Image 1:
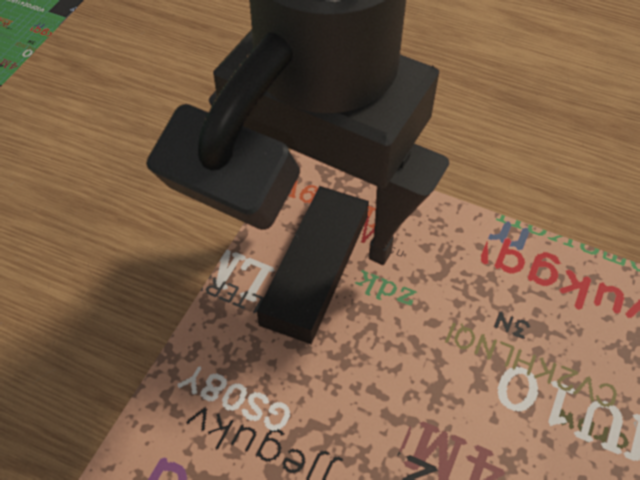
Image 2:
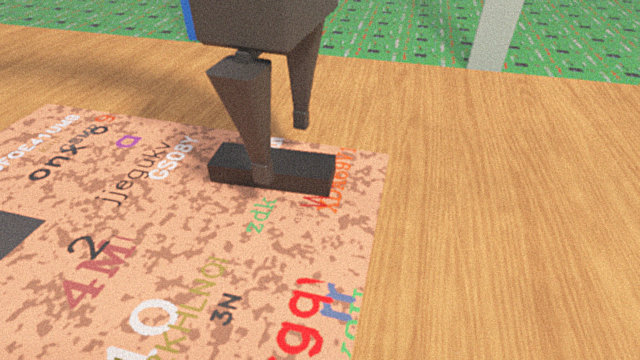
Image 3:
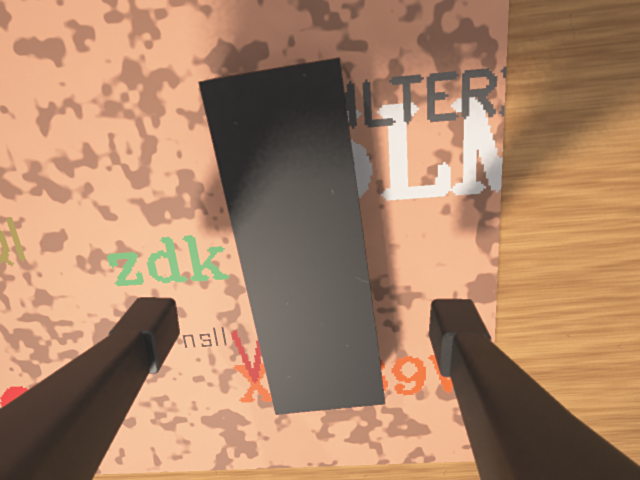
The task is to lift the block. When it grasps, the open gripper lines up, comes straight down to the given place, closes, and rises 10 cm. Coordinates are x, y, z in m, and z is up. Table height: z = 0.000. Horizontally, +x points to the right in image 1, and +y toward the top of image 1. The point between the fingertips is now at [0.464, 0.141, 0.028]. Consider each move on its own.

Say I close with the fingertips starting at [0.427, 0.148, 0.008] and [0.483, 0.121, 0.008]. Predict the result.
It's held firmly, and lifts cleanly.

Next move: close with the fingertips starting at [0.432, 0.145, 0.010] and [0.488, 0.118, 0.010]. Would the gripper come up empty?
No

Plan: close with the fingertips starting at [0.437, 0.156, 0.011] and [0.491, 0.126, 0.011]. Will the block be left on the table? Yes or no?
No

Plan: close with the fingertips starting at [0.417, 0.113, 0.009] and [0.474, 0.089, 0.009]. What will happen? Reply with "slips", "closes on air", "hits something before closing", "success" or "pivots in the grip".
success

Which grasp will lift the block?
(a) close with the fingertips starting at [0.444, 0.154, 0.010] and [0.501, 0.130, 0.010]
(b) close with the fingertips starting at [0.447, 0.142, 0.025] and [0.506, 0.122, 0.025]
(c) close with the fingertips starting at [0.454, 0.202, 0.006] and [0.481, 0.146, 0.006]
(a)

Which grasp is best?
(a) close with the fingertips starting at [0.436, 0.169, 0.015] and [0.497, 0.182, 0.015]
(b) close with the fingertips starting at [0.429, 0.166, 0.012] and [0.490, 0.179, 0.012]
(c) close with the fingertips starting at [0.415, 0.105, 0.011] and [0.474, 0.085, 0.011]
(c)
